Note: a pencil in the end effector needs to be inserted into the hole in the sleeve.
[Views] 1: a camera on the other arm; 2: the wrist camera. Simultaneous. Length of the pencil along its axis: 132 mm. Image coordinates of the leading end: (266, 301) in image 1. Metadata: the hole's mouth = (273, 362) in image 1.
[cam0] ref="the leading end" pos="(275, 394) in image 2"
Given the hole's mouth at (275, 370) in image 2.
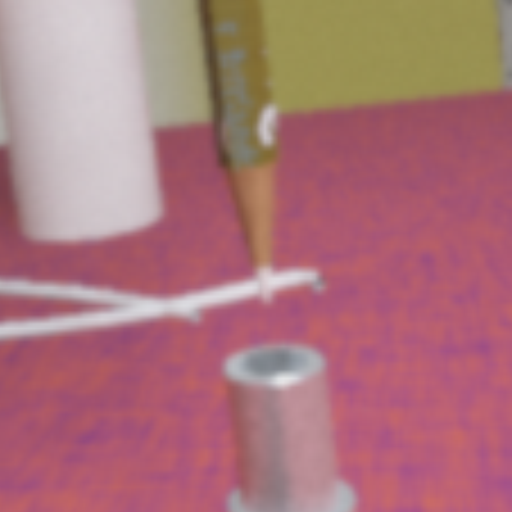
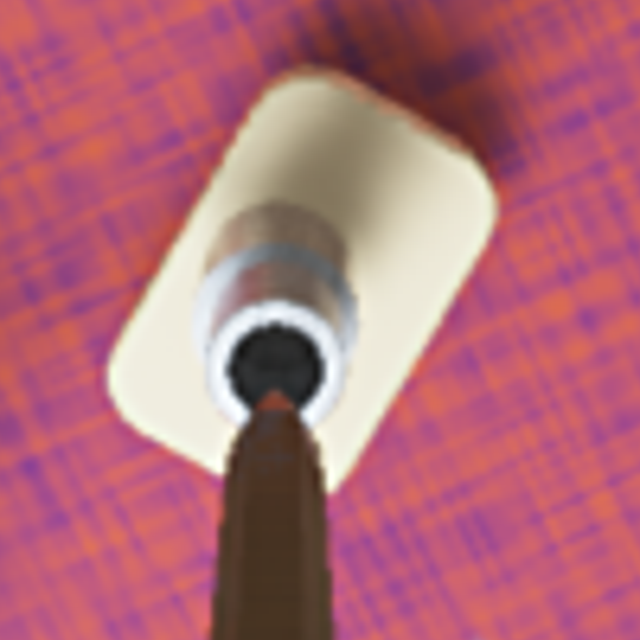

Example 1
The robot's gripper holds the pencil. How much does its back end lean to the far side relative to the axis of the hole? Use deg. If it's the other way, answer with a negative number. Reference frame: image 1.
0

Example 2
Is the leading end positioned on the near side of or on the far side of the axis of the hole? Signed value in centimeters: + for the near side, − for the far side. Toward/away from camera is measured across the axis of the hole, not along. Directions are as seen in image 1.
0.01
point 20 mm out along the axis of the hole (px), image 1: (256, 230)
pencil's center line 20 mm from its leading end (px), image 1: (249, 166)
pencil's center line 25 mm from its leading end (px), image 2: (274, 462)
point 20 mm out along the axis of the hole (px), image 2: (275, 419)
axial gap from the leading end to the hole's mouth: 0.94 cm
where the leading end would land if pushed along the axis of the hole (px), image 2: (275, 371)
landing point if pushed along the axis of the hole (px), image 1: (273, 362)
